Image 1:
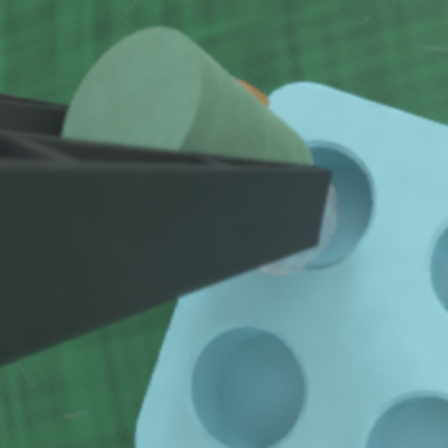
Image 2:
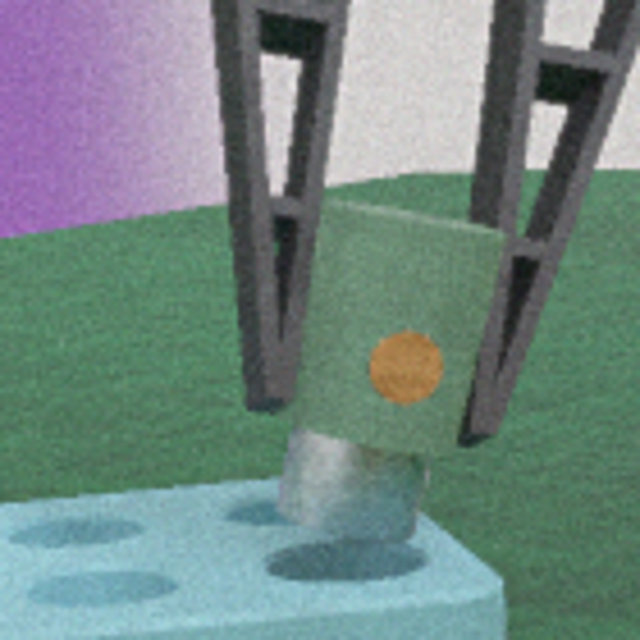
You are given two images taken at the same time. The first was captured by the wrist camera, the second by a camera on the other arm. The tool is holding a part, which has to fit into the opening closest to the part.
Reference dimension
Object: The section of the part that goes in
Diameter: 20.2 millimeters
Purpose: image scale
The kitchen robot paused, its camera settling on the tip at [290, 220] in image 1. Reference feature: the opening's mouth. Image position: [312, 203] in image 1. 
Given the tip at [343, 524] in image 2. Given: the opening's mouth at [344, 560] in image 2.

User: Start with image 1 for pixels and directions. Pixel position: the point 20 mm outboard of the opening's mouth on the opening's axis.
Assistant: [278, 172]

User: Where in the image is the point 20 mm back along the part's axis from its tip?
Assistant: [227, 178]

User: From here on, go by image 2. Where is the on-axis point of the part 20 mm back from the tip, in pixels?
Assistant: [374, 390]

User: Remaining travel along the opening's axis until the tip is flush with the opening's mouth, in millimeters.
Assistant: 4 mm

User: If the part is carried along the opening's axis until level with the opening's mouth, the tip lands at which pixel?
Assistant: [344, 552]

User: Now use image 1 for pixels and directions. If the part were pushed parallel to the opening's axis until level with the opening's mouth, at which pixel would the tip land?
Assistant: [297, 225]

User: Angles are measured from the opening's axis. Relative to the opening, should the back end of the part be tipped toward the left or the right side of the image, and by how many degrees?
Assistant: Toward the right side, 14 degrees

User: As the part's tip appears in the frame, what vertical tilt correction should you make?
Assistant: Tip tilted up

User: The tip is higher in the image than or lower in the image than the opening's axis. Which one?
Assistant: Lower

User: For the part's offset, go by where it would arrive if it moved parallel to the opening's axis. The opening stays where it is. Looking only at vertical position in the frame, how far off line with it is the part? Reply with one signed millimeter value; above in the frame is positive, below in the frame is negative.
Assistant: -4 mm
